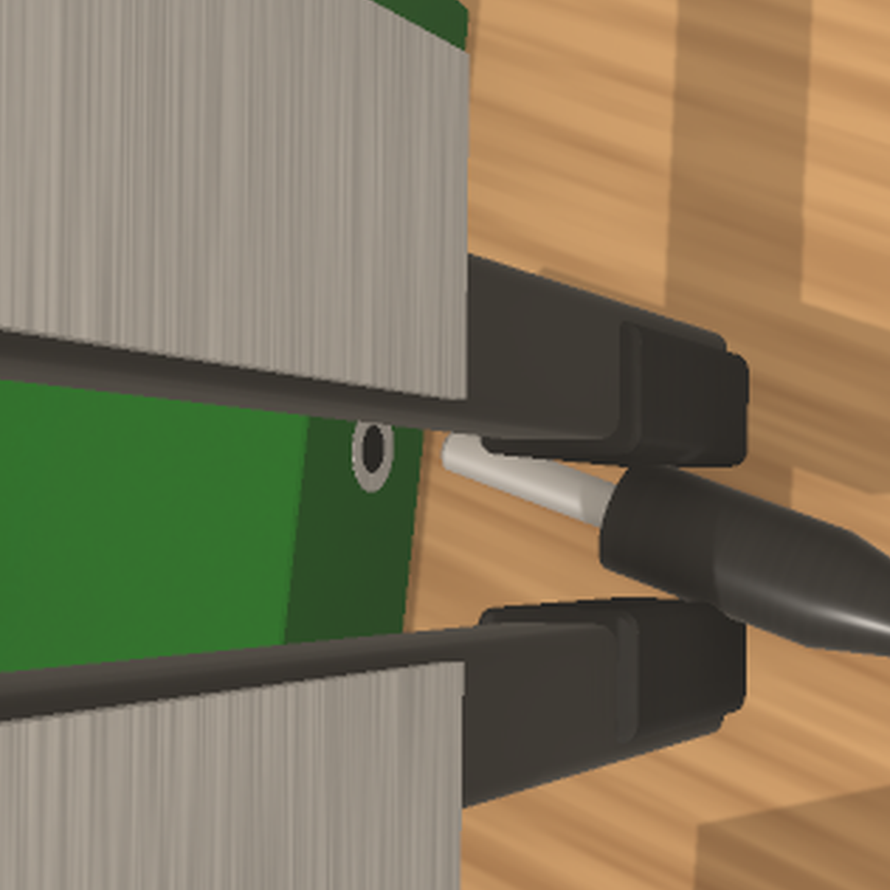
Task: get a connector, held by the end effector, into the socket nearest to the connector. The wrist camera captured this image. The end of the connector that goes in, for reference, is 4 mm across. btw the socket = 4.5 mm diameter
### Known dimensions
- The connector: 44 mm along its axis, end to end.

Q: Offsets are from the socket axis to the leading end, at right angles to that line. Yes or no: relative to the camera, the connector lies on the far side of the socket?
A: No

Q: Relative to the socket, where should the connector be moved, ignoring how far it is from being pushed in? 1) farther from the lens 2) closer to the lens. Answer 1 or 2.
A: 1

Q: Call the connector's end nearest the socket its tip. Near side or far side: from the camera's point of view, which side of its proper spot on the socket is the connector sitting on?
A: Near side

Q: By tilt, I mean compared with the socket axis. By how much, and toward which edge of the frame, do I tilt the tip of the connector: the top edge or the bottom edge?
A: 16° toward the bottom edge

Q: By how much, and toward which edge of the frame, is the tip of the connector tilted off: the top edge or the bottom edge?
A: 16° toward the top edge

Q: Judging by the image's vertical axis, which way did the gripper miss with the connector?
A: Up

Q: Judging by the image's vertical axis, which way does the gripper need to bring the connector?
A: Down

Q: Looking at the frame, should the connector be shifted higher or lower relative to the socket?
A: Lower

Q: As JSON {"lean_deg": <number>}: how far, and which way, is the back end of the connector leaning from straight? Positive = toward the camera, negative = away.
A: {"lean_deg": 2}

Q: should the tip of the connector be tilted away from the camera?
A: no

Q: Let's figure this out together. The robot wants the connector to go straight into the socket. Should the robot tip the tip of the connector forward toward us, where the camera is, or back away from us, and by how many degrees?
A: Forward toward us, 2 degrees.
